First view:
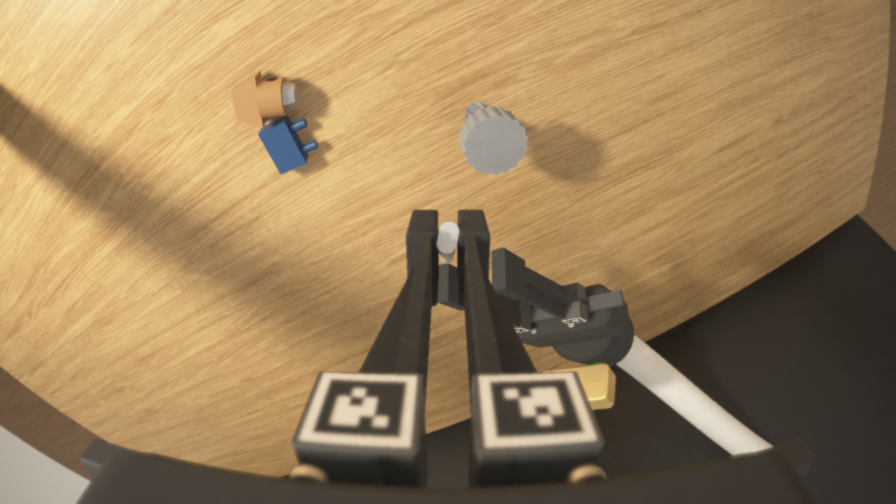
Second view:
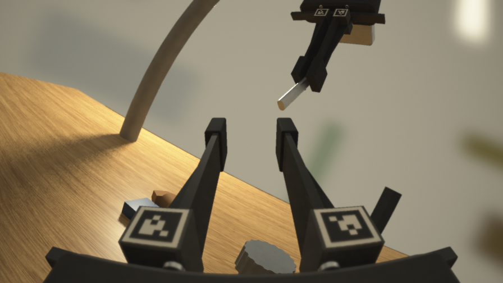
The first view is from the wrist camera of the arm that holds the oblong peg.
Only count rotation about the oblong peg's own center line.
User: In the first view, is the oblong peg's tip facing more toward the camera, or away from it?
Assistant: Away

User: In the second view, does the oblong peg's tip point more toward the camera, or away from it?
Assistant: Toward

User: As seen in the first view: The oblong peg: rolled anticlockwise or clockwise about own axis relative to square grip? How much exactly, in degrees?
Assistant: 9.3° clockwise
